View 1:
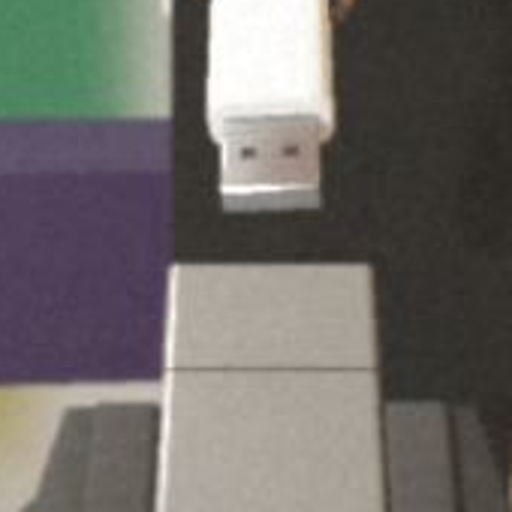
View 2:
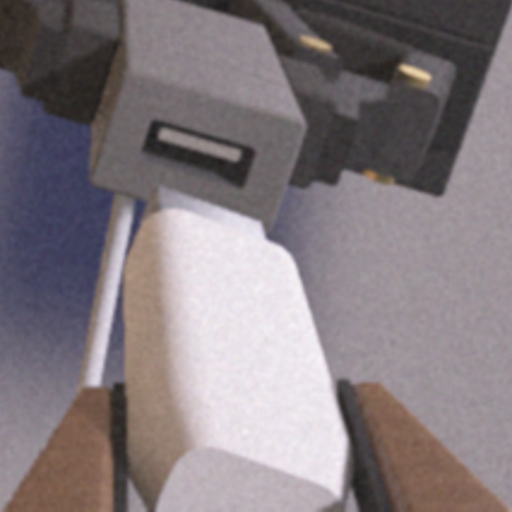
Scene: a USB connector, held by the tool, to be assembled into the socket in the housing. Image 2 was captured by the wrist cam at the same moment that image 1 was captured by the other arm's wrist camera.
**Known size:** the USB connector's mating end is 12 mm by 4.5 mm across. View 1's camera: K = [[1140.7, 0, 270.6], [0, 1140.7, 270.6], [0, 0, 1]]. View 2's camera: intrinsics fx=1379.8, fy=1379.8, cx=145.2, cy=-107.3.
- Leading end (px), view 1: [271, 199]
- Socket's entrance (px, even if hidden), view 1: [271, 298]
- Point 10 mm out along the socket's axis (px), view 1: [271, 227]
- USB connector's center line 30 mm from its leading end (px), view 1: [271, 26]
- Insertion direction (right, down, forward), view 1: [0.00, 0.83, -0.56]
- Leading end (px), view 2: [201, 222]
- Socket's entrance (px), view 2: [197, 154]
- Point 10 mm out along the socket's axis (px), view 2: [203, 186]
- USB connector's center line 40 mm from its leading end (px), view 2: [235, 431]
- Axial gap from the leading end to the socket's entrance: 15.6 mm
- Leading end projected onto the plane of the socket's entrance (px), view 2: [192, 169]
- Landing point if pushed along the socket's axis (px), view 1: [271, 307]
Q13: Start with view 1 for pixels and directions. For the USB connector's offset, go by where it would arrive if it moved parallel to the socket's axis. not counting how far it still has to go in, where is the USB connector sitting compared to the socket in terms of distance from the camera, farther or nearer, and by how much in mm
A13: farther, 1.9 mm
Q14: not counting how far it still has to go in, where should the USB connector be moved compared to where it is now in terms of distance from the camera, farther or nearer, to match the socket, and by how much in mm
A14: nearer, 1.9 mm
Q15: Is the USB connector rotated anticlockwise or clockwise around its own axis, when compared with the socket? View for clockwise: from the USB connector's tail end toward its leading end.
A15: Clockwise
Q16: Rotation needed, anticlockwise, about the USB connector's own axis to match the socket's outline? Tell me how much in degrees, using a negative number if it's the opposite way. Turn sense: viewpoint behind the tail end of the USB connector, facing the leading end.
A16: 4.4
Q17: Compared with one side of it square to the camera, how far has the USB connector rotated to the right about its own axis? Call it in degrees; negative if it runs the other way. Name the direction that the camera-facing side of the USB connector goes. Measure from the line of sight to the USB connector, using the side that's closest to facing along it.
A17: -4.4
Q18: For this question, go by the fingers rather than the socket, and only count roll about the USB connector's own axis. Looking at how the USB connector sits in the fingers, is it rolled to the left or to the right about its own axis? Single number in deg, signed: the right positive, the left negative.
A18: -21.8
